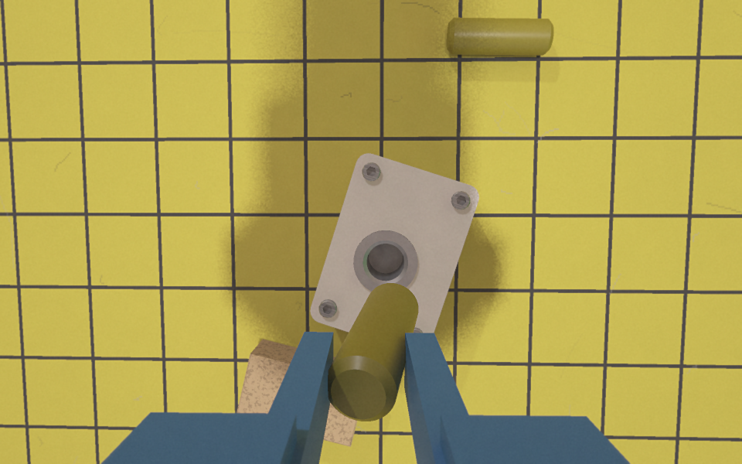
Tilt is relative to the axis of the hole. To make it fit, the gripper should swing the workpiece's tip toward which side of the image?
Left
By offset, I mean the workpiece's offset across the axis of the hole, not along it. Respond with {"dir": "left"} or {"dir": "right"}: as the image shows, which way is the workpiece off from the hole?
{"dir": "right"}
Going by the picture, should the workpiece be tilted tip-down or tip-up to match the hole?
tip-down
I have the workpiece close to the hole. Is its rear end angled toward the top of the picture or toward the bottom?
Bottom
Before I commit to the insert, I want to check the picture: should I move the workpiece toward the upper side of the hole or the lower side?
Move it toward the upper side in the picture.
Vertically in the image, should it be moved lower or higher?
Higher
